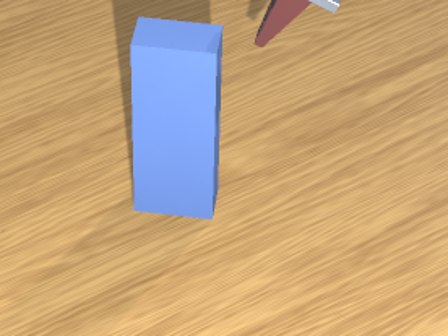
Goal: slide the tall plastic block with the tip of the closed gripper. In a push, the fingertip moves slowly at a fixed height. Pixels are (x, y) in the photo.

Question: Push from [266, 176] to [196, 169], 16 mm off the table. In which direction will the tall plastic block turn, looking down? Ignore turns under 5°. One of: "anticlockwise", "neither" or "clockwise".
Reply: anticlockwise
